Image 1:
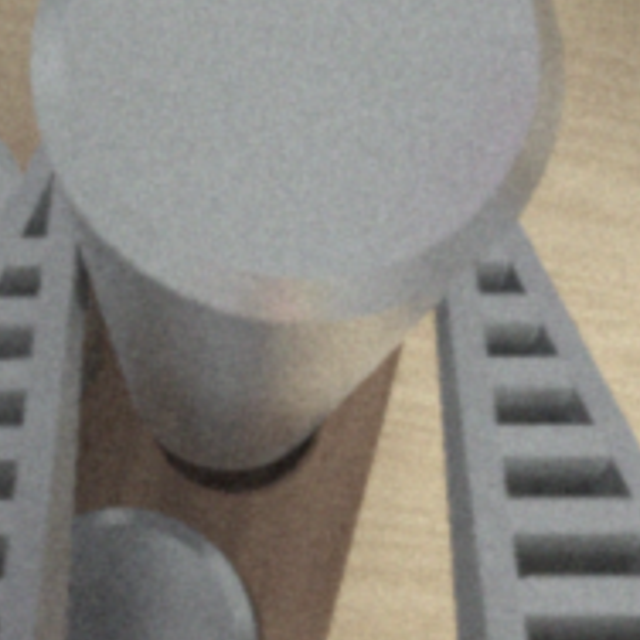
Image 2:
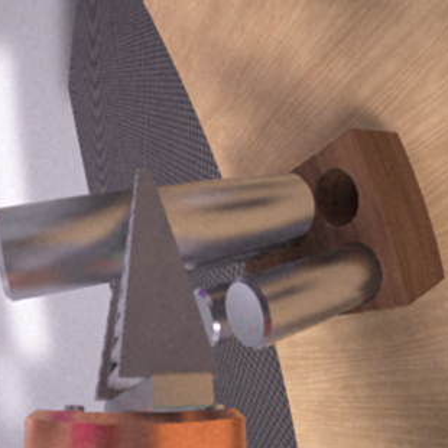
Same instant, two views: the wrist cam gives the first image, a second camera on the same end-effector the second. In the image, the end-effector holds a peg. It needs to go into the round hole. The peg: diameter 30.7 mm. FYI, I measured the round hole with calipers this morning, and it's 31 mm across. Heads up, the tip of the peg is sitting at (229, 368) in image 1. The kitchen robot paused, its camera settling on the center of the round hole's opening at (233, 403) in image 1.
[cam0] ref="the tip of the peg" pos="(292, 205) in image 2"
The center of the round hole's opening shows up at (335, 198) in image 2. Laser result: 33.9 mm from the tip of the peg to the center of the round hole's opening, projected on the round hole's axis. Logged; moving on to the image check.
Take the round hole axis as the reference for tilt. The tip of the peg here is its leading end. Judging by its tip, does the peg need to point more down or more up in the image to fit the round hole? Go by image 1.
down
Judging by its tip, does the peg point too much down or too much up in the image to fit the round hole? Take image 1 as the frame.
up
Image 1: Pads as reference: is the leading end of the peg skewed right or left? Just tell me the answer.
Left
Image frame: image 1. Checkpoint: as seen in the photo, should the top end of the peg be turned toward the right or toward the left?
left
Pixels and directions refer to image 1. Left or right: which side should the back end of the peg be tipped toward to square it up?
Left
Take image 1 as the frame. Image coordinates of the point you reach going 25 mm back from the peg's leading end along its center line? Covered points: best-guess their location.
(235, 341)
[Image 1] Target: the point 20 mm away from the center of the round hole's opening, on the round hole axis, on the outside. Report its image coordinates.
(231, 384)
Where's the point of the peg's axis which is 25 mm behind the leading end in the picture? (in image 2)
(254, 211)
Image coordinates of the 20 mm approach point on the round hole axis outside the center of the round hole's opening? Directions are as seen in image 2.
(311, 201)
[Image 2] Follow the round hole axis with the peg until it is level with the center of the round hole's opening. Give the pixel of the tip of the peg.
(335, 198)
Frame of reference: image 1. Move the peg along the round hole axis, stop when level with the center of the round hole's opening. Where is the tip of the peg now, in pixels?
(233, 404)
